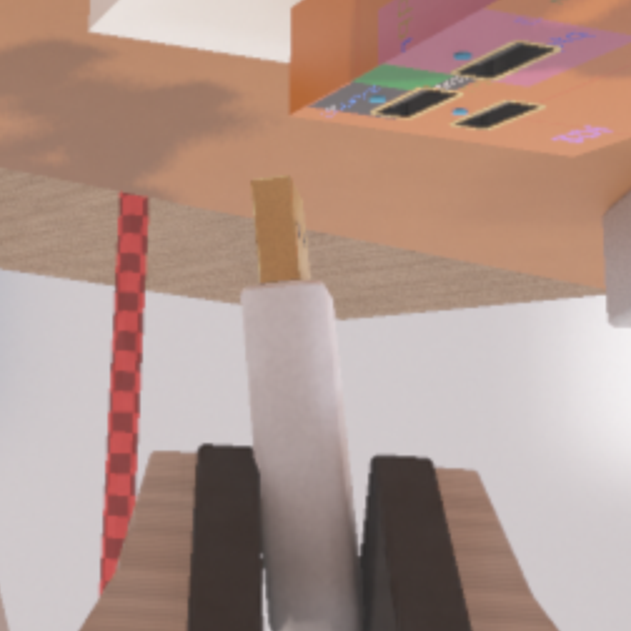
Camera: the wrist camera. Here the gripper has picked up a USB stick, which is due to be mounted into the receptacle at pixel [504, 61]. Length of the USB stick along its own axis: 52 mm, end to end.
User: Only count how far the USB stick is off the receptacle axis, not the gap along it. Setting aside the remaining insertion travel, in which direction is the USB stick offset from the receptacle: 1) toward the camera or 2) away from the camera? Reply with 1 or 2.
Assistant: 2
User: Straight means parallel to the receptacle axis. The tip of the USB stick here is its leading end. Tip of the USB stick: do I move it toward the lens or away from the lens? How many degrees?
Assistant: Toward the lens, 2°
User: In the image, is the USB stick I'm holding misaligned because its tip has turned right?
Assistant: No
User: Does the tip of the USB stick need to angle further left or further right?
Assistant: Further right
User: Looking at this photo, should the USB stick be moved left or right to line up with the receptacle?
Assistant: It should be moved right.
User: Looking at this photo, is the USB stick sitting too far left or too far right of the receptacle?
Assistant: It's sitting too far left.
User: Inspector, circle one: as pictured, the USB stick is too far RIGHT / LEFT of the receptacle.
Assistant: Left
